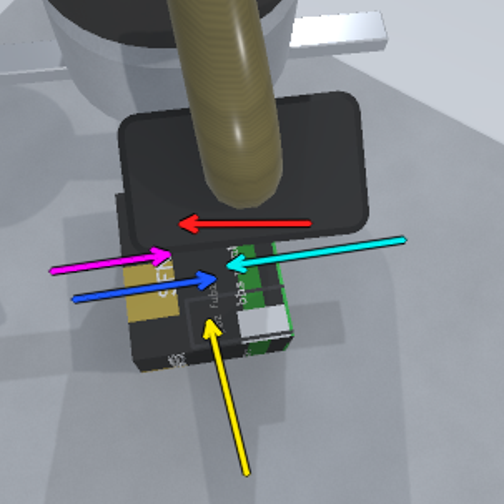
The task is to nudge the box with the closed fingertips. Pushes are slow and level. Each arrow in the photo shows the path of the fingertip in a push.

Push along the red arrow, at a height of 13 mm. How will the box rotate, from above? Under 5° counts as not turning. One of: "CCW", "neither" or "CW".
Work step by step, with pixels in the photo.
The push goes from [309, 223] to [182, 224].
In the photo, it goes mostly left.
The center of mass is at [201, 272].
The push's line passes above the center of mass.
Pushing left, above the center of mass, turns it counterclockwise.
Answer: CCW
